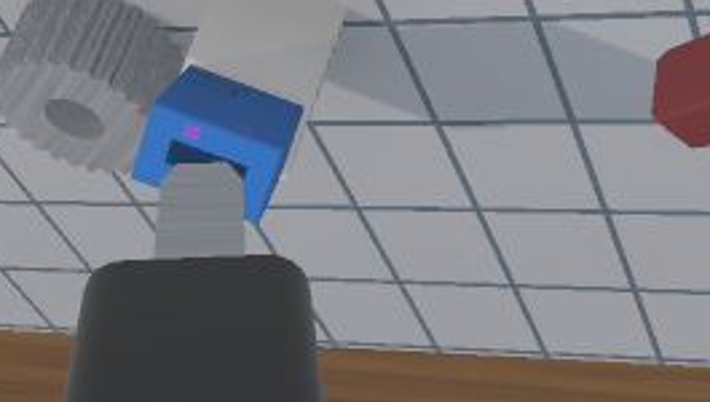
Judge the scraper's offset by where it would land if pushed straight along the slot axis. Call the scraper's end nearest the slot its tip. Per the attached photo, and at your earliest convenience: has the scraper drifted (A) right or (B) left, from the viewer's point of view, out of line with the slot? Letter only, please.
A

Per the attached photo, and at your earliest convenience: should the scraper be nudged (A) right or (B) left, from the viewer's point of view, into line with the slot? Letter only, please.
B

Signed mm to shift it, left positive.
3 mm

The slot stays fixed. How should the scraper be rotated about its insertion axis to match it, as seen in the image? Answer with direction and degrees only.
clockwise 20.7 degrees

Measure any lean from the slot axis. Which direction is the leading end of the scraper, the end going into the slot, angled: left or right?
left

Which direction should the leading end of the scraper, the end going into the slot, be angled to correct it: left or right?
right

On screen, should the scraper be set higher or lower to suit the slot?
lower

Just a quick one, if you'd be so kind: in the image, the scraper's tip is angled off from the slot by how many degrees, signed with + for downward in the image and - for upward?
-6.7°
